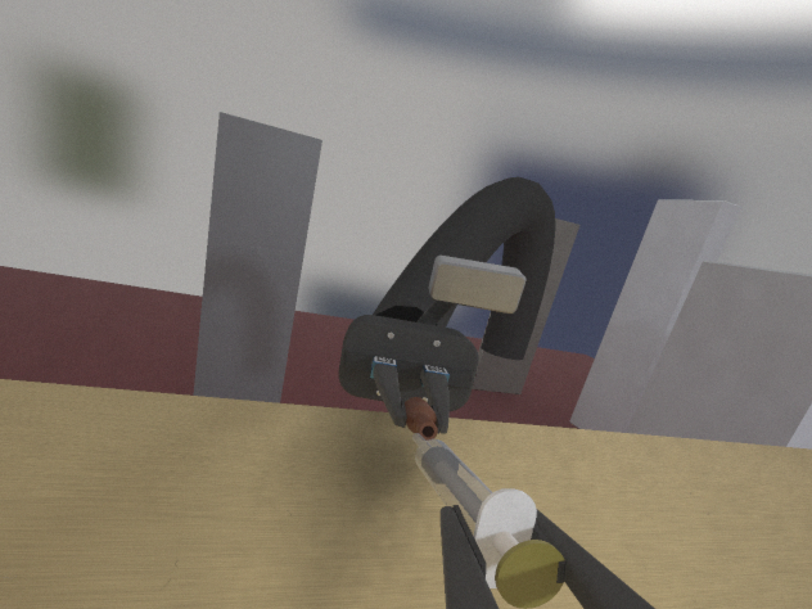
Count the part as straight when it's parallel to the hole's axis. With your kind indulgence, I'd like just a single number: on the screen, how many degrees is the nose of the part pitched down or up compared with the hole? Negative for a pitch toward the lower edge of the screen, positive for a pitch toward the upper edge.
+5°
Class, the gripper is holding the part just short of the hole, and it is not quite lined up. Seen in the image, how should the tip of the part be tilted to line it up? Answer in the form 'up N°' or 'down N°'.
down 5°
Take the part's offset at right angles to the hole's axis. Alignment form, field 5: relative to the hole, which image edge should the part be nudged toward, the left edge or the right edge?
Right edge
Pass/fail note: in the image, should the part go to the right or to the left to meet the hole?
To the right
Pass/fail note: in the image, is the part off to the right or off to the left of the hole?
Off to the left
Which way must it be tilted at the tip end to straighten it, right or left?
right
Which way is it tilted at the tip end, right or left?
left
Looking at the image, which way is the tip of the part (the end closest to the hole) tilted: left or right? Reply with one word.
left
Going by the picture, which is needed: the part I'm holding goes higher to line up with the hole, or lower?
higher
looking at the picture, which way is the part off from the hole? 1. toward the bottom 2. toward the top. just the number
1
